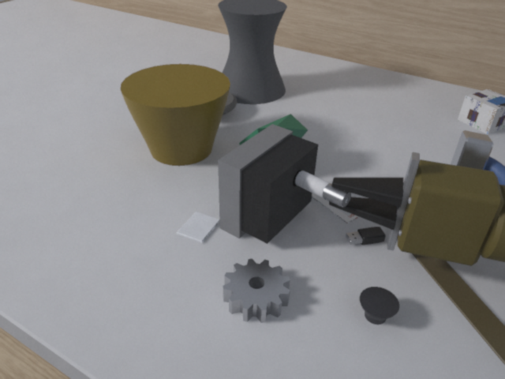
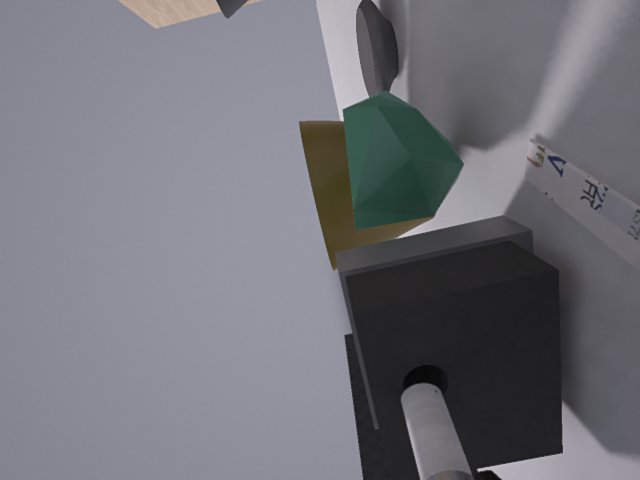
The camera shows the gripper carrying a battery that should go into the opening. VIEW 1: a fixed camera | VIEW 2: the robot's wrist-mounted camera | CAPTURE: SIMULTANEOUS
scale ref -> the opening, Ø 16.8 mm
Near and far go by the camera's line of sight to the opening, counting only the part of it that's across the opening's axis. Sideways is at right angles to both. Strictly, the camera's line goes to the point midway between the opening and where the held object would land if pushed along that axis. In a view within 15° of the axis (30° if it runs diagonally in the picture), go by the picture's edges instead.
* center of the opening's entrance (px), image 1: (297, 178)
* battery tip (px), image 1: (300, 177)
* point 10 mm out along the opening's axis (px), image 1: (307, 182)
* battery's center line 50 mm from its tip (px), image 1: (346, 199)
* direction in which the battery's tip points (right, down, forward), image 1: [-0.73, -0.39, 0.57]
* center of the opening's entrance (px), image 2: (425, 384)
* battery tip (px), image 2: (421, 397)
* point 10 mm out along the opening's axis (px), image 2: (434, 404)
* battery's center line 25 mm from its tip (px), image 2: (443, 467)
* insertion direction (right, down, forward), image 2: [-0.02, -0.31, 0.95]
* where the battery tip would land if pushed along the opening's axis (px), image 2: (418, 390)
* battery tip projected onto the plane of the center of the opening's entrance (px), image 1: (296, 176)
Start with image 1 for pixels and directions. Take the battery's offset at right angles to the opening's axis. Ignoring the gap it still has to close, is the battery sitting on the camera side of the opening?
Yes
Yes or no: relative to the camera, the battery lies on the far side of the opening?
No
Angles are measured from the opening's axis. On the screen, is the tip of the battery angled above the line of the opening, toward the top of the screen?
Yes
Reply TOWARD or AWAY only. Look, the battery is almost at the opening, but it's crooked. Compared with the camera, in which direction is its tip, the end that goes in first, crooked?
AWAY
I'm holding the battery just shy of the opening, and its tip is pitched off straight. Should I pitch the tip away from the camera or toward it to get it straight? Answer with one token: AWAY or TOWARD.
TOWARD
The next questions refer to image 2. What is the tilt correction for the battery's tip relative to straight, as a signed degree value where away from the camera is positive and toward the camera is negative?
+6.7°
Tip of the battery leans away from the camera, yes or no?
No
